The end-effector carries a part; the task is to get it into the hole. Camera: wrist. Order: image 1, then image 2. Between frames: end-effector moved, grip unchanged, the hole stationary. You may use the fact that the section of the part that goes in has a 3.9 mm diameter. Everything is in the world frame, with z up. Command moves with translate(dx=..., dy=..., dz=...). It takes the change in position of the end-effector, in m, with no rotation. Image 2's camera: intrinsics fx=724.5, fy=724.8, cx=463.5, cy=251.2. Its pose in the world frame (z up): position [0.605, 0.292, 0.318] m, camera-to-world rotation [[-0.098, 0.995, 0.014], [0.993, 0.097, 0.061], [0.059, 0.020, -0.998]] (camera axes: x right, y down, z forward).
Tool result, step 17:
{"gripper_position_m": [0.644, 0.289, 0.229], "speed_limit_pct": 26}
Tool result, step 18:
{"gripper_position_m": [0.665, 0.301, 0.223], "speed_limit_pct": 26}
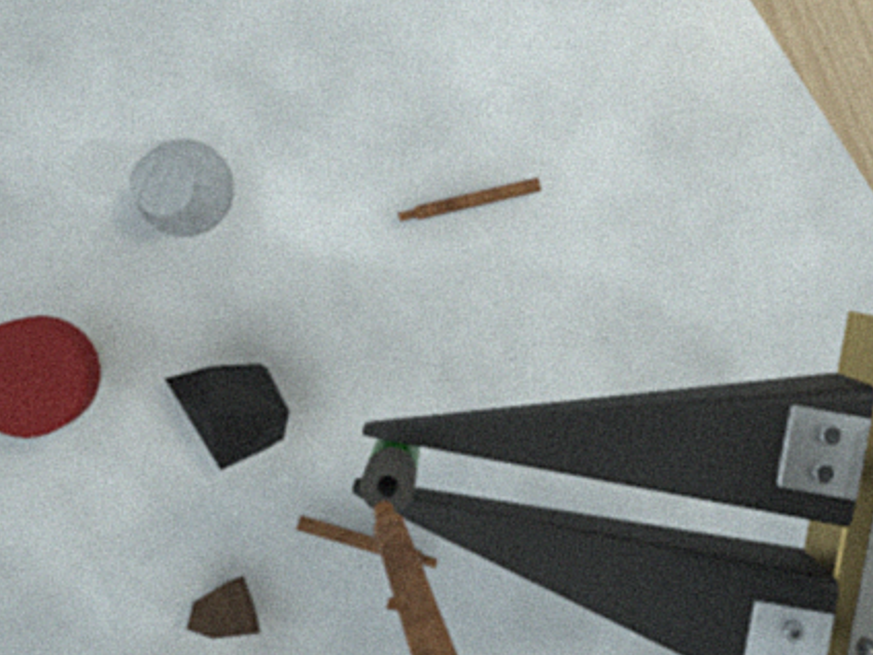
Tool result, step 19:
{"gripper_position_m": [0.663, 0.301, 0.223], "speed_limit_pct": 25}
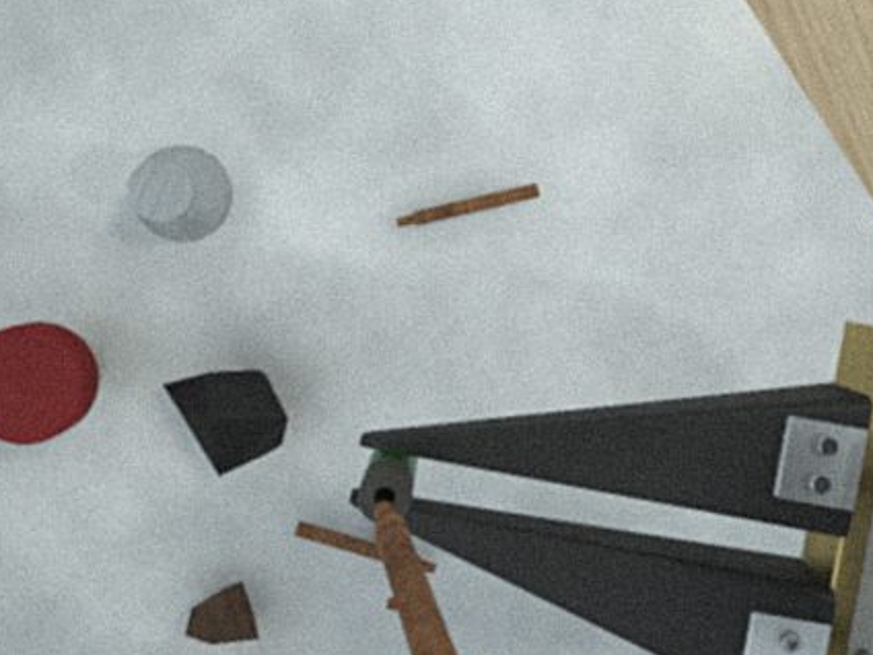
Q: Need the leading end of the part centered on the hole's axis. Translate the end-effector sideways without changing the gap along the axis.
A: translate(dx=-0.001, dy=0.000, dz=0.000)
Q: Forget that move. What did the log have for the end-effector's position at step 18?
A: [0.665, 0.301, 0.223]
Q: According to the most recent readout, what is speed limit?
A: 25%
